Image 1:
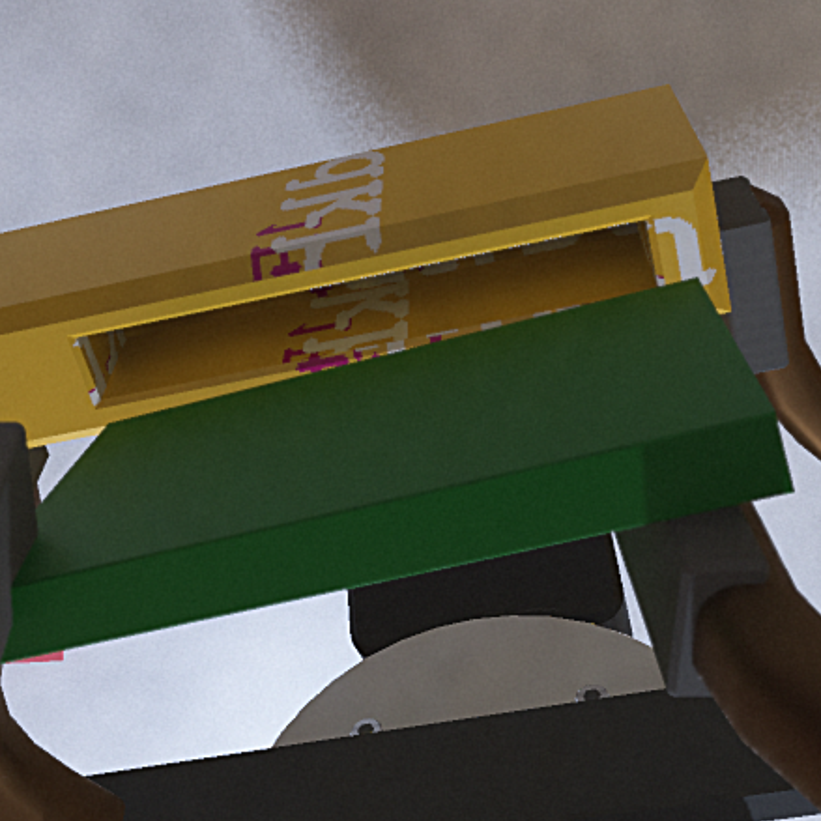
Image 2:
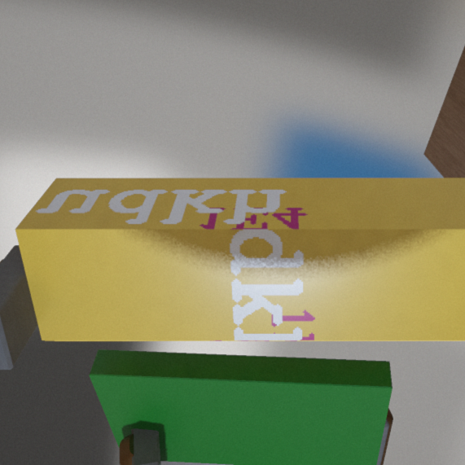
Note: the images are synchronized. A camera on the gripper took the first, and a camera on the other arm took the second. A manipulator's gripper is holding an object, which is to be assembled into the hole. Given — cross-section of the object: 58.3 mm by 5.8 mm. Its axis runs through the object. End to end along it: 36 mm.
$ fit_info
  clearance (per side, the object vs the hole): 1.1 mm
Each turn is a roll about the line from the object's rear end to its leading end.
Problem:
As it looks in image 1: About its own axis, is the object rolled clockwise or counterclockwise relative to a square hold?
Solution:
Counterclockwise
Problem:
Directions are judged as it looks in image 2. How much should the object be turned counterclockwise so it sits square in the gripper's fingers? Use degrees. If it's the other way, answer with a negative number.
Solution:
16
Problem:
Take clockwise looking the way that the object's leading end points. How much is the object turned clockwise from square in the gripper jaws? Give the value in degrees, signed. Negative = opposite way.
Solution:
-16
